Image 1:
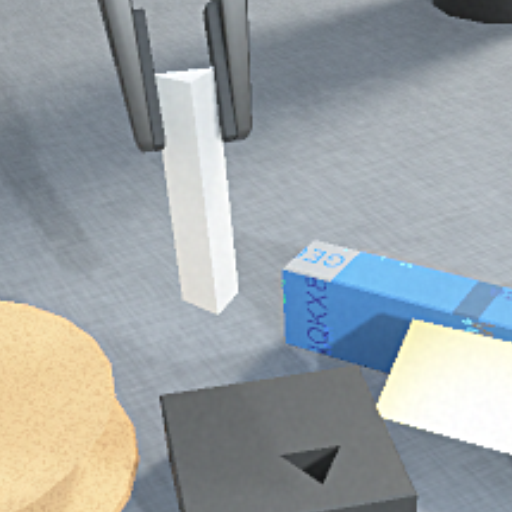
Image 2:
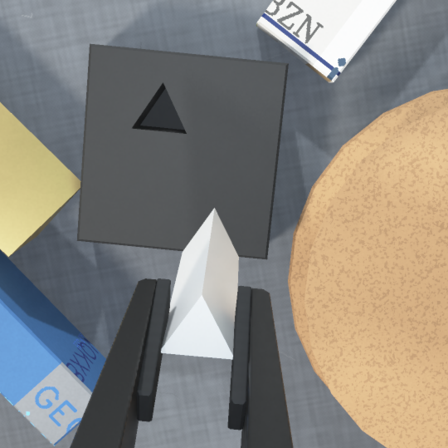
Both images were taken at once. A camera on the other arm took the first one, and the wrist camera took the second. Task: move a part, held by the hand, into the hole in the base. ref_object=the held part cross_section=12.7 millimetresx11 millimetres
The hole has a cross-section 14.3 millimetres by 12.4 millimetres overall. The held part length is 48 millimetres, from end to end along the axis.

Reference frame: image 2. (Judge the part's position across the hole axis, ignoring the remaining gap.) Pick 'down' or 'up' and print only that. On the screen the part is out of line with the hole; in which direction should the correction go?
up
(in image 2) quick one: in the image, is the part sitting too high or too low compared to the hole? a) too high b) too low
b
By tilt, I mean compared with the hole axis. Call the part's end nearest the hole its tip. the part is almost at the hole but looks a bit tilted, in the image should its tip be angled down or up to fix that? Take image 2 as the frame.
its tip should be angled down.
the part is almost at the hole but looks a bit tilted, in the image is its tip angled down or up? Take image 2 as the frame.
its tip is angled up.
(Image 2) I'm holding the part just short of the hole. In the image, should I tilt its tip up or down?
Down
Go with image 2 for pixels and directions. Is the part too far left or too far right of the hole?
right
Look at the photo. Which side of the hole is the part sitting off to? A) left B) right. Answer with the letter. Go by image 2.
B
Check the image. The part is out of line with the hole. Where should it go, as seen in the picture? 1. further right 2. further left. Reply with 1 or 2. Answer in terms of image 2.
2
